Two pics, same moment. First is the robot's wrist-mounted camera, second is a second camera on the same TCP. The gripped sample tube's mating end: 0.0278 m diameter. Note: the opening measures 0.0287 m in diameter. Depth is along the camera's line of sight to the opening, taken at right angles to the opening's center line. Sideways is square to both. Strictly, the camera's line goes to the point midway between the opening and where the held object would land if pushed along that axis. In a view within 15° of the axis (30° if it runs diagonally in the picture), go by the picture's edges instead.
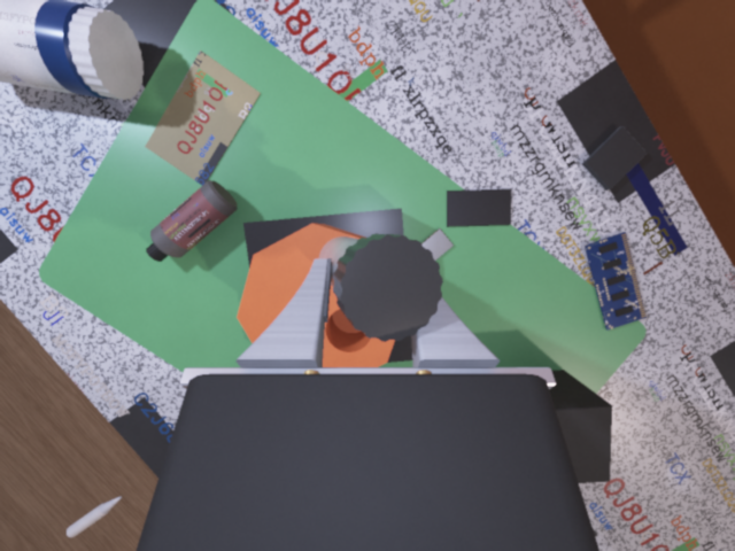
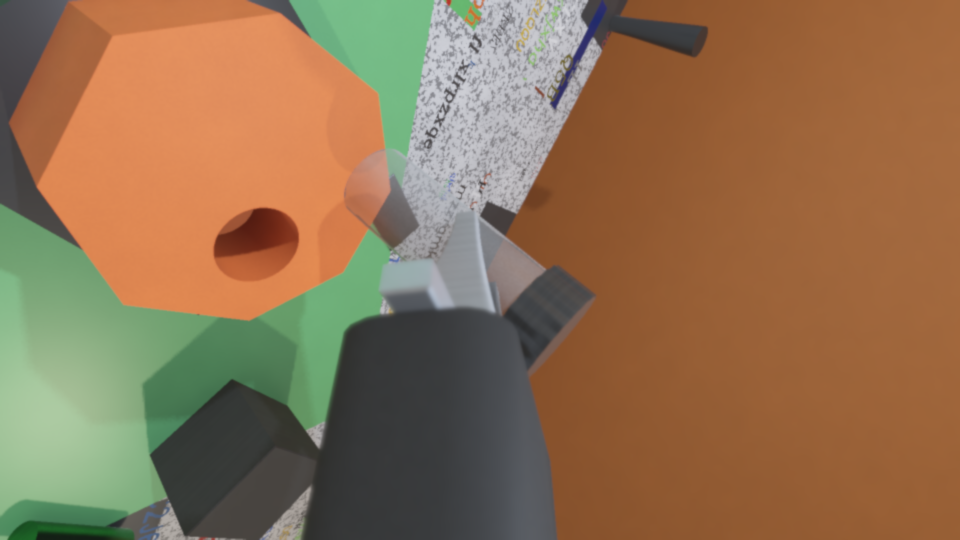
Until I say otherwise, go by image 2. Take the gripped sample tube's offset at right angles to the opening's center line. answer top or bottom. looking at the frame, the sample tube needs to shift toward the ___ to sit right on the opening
bottom
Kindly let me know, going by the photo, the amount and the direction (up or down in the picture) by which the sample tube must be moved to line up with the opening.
Down, 42.9 mm
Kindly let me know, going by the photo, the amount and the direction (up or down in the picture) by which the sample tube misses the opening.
Up, 42.9 mm
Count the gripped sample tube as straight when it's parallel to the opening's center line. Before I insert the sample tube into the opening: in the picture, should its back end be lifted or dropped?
Lifted
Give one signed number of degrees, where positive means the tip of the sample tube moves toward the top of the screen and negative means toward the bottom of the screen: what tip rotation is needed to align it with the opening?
-4
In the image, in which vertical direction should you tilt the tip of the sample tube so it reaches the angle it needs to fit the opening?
Down
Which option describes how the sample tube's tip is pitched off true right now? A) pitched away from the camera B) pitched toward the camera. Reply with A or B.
B
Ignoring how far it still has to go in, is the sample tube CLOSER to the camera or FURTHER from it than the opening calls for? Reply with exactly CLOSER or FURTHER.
FURTHER
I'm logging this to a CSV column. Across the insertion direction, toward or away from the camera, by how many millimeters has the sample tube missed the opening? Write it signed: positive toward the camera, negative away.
-7.6
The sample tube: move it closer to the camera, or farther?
Closer
